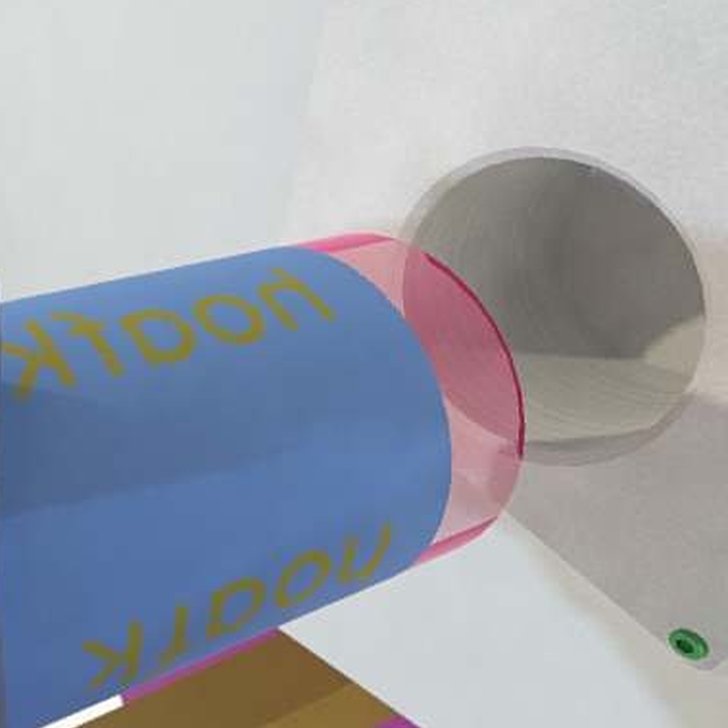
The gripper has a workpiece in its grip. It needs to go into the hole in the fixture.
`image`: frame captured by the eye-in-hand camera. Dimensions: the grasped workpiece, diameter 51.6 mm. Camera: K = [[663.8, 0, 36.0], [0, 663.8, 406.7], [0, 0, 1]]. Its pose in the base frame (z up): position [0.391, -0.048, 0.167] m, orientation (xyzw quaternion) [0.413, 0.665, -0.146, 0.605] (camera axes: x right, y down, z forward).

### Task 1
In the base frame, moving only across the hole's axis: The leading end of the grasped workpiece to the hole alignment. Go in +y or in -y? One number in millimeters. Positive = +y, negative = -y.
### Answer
-5.6

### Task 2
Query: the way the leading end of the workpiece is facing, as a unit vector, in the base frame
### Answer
[0.11, -0.03, -0.99]

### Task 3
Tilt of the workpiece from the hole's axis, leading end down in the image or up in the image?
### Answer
Down

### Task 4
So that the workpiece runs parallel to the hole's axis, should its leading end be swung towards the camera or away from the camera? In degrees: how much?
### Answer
Towards, 6°

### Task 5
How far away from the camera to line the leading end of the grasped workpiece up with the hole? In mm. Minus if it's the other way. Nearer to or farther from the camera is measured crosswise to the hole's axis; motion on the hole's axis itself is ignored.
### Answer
3.8

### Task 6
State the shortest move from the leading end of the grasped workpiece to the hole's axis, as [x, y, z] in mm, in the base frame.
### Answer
[0.5, -5.6, 0.0]

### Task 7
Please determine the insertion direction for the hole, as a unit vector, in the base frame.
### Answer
[0.00, 0.00, -1.00]

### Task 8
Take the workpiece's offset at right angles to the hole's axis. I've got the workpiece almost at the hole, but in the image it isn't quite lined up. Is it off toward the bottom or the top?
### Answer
bottom

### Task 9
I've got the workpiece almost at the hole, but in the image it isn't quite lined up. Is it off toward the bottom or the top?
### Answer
bottom

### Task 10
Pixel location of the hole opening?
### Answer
(514, 314)

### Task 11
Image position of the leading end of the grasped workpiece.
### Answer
(366, 395)

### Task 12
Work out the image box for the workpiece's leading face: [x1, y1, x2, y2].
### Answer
[264, 244, 517, 540]

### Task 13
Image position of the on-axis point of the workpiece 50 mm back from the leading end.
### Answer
(86, 482)

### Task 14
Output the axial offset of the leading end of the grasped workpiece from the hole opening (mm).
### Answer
37.7 mm

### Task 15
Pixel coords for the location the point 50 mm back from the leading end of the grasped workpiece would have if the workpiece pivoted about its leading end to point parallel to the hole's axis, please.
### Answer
(80, 501)

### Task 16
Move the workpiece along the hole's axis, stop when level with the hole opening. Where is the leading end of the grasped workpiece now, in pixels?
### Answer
(544, 329)
